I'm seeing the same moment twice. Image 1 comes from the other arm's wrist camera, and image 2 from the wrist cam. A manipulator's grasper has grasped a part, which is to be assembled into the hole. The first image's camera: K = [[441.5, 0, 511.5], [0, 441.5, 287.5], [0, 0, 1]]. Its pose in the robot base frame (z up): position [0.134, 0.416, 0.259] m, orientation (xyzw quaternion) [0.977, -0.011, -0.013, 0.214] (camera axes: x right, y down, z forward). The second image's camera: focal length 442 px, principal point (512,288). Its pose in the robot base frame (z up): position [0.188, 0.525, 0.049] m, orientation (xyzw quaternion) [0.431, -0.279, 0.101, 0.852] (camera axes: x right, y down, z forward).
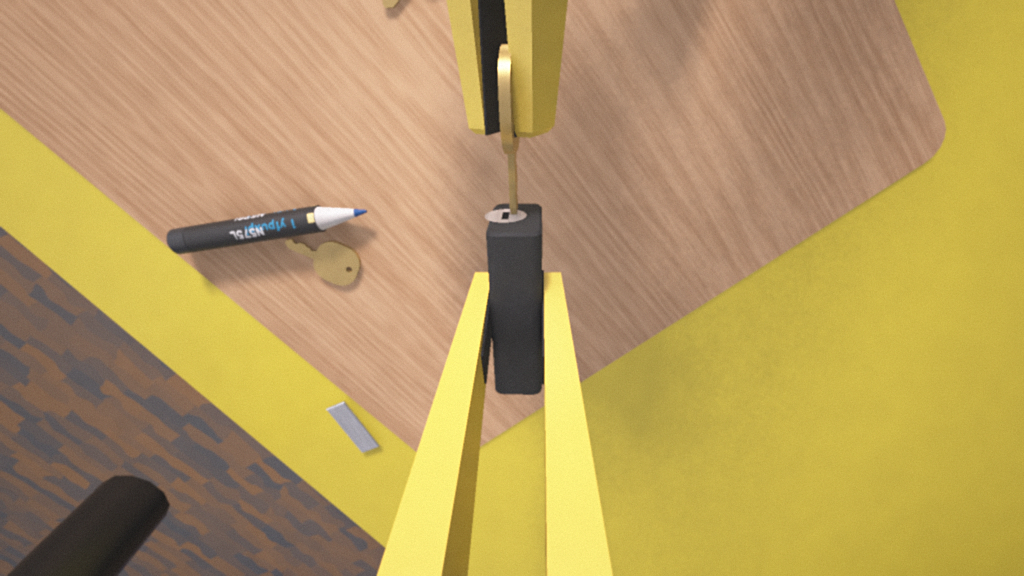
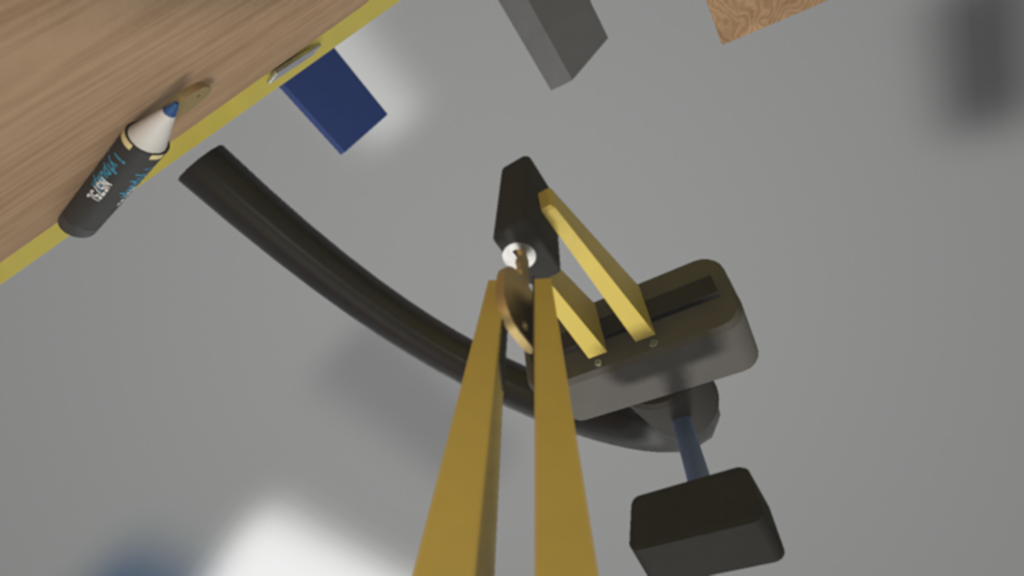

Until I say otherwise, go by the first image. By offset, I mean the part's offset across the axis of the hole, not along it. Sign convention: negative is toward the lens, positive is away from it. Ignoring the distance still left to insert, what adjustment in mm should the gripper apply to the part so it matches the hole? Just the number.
-1.5

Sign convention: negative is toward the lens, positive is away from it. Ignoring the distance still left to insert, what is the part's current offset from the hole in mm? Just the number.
1.5

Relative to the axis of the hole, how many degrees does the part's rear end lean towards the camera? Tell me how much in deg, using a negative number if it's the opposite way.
+1

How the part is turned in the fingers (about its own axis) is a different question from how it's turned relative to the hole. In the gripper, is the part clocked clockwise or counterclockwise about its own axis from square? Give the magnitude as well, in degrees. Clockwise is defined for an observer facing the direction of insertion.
26° counterclockwise

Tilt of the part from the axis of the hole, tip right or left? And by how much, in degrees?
0°

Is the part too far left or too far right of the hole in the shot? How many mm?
Right, 2.7 mm

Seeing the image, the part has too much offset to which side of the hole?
The right
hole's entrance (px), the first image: (505,215)
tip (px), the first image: (514,213)
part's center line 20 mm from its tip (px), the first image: (512,147)
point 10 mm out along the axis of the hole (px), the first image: (504,183)
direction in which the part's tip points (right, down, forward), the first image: [0.03, 0.88, 0.48]
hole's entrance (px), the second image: (519,256)
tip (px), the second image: (522,250)
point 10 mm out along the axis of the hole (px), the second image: (518,272)
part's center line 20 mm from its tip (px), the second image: (521,284)
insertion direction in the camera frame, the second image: [0.04, -0.64, 0.77]
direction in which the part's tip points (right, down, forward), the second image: [0.03, -0.66, 0.75]
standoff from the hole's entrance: 0.2 mm
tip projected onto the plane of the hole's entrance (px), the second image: (522,250)
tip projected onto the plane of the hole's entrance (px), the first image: (514,213)

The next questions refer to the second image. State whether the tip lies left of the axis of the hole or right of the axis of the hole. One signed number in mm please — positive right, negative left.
+1.2

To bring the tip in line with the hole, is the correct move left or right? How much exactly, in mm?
1.2 mm left
